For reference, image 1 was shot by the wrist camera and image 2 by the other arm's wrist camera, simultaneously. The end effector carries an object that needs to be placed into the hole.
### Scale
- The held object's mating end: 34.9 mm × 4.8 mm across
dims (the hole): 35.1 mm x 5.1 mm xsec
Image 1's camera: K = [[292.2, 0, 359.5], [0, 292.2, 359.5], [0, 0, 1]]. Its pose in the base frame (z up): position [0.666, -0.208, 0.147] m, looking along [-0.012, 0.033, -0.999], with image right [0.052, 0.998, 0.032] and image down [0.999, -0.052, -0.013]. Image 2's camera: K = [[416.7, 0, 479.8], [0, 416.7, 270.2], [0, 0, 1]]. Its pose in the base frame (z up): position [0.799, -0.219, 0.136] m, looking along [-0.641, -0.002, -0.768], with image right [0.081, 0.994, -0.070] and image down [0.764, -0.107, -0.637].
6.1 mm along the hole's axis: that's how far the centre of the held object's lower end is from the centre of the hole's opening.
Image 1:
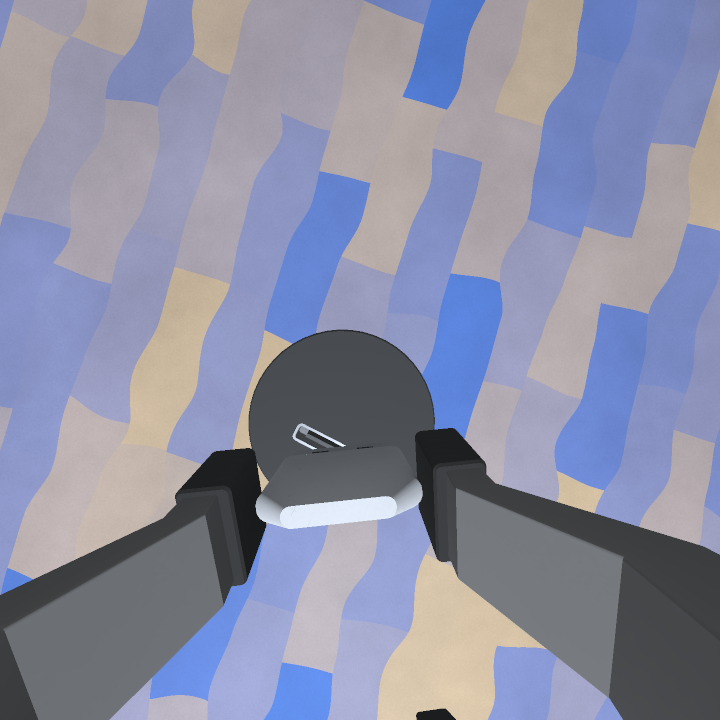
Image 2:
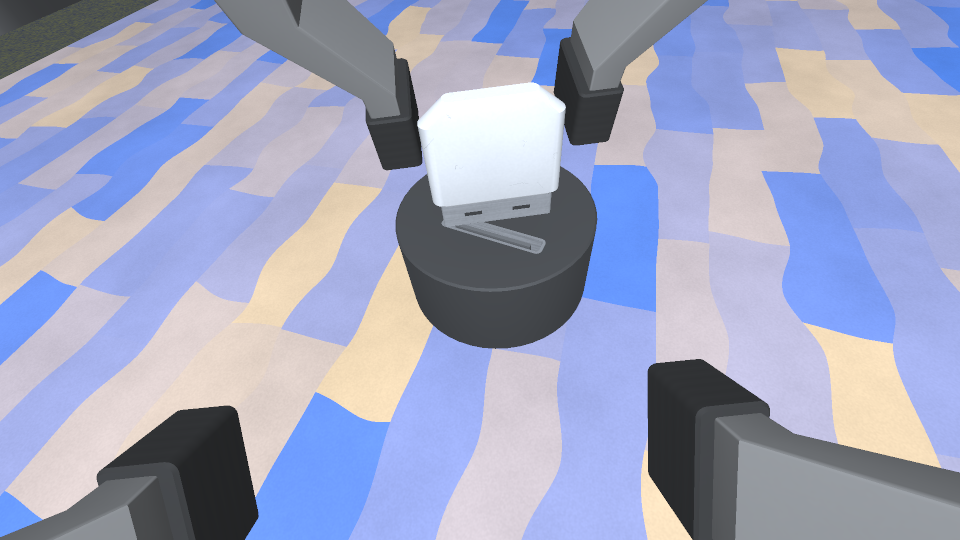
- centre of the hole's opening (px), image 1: [338, 452]
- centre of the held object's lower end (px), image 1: [343, 452]
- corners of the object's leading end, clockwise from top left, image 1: [294, 450], [391, 441], [392, 454], [295, 464]
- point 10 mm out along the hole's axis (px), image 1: [337, 461]
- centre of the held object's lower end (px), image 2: [496, 215]
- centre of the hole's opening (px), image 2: [491, 232]
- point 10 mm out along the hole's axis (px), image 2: [490, 210]
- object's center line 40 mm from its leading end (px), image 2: [490, 100]
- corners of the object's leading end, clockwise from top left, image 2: [443, 217], [547, 203], [550, 213], [444, 227]
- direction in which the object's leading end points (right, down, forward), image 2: [0.07, 0.64, 0.77]
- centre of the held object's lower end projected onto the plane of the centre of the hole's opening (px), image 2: [497, 228]
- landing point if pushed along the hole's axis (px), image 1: [343, 447]
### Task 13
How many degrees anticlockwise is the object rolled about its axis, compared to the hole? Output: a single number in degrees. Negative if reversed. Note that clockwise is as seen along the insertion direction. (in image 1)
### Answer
33
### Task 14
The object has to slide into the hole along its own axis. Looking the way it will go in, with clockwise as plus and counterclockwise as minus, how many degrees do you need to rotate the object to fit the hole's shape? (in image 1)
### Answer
+33°
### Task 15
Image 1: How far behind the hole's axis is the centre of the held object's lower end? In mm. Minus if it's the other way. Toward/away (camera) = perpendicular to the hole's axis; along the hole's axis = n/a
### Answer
-1.8
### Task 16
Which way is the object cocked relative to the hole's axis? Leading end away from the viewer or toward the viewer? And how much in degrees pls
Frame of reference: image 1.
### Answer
0°
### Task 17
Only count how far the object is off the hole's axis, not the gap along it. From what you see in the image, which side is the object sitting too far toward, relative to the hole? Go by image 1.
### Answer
The right
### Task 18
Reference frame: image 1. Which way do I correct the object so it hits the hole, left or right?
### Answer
left
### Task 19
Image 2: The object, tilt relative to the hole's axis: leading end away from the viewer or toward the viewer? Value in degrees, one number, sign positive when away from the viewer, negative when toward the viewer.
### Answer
0
